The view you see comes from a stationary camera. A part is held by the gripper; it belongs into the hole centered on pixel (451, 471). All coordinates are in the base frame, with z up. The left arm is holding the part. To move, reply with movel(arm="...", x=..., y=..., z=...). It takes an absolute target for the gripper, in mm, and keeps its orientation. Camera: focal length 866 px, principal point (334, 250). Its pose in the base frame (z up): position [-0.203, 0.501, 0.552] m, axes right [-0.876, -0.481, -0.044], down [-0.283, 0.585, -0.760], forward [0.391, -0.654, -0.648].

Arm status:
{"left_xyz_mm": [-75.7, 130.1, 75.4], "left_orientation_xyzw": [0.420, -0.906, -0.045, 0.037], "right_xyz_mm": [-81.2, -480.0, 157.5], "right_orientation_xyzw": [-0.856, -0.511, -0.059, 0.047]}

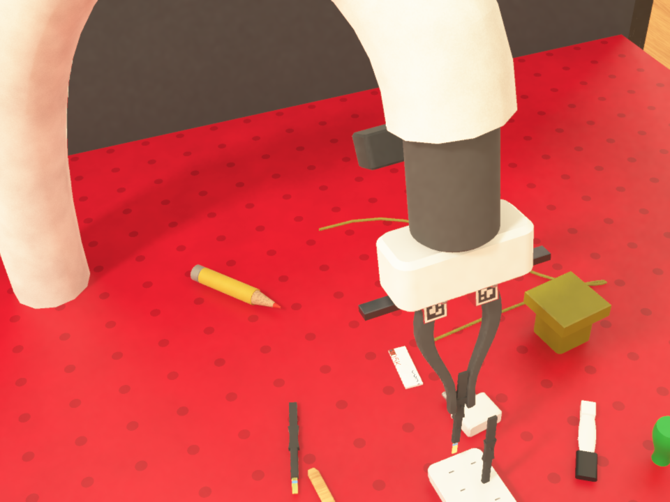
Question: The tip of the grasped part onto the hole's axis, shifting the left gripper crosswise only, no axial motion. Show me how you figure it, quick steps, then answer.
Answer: Now at [-75.7, 130.1, 75.4]
Move by [-2.3, 9.1, 0.0]
x: -75.7 - 2.3 = -78.0
y: 130.1 + 9.1 = 139.2
z: 75.4 + 0.0 = 75.4
Final answer: movel(arm="left", x=-78.0, y=139.2, z=75.4)
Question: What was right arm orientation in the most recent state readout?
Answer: [-0.856, -0.511, -0.059, 0.047]
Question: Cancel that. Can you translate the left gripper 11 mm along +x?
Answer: movel(arm="left", x=-64.7, y=130.1, z=75.4)
